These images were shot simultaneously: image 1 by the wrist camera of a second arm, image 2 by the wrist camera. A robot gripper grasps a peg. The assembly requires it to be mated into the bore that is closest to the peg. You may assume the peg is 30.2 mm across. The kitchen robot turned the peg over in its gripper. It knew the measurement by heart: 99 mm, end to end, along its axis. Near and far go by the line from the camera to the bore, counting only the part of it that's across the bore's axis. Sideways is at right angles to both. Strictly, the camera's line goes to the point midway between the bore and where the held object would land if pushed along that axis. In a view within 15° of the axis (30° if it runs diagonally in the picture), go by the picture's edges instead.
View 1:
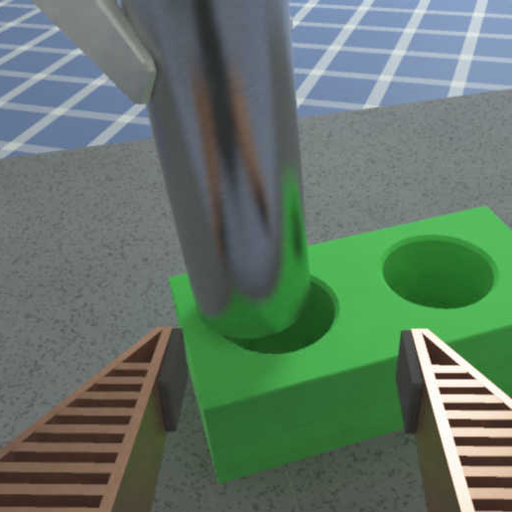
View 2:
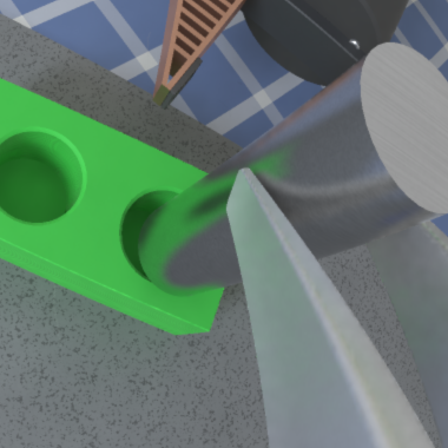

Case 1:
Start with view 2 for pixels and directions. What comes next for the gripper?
Swing the peg's back end 3 deg towards the camera, pivoting on its tip. Move the peg 6 mm up in the image and 1 mm towards the camera. Then guide it straight in.
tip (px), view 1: (253, 295)
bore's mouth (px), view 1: (276, 308)
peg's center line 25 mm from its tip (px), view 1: (240, 217)
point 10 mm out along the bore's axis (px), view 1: (274, 279)
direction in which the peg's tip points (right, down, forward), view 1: [0.07, 0.74, 0.67]
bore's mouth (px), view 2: (167, 234)
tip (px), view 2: (182, 248)
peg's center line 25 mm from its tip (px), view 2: (220, 231)
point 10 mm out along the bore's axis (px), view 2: (179, 228)
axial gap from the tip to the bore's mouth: 3 mm
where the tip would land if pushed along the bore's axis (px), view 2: (178, 250)
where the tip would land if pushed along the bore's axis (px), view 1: (254, 305)

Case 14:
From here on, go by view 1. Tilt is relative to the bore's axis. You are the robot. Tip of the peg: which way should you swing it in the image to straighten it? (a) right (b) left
b

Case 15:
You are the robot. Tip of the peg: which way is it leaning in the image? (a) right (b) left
a
